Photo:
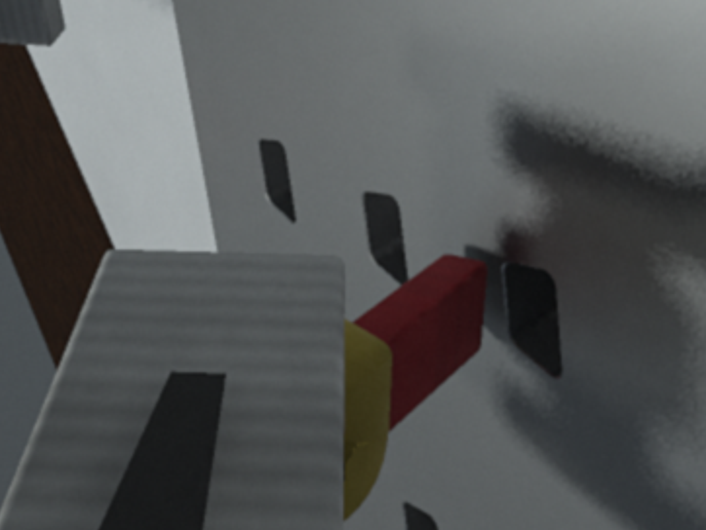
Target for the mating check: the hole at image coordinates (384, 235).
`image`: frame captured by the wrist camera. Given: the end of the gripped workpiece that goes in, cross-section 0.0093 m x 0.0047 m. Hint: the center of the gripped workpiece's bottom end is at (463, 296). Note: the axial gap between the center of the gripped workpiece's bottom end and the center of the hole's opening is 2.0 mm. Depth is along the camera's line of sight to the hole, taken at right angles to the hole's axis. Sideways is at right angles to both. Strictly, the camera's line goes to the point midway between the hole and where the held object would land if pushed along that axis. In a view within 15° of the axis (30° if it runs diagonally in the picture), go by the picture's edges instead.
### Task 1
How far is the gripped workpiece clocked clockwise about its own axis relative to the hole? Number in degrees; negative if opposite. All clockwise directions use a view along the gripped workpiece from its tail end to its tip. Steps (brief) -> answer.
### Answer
Across its tip, its midline runs from (442, 285) to (484, 307)
Matched to the hole, that would run from (442, 287) to (484, 304)
So it's rolled about 7° clockwise
=> +7
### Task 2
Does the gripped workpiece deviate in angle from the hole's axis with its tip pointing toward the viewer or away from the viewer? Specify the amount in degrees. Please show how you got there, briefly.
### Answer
Tip at (463, 296)
10 mm back along its center line: (393, 352)
If it were straight, that would be at (380, 351)
The difference has a component of 9.7 px toward the viewer
At about 5.83 px/mm, that's 9.7 / 5.83 = 1.7 mm
Its tail end leans asin(1.7 / 10) = 10° that way, so its tip points away from the viewer
=> 10° away
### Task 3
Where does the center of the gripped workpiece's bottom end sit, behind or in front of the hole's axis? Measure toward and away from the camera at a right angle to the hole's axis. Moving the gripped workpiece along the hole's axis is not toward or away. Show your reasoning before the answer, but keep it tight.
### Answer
Tip at (463, 296), hole at (384, 235)
Gap along the axis ≈ 2.0 mm
Pushed straight in, it lands at (478, 285)
Its miss has a component of 56.0 px toward the viewer
Scale that way ≈ 5.71 px/mm
Offset = 56.0 / 5.71 = 9.8 mm
=> In front
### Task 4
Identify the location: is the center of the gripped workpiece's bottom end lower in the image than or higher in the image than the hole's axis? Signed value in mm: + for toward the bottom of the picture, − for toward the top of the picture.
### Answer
+8.4
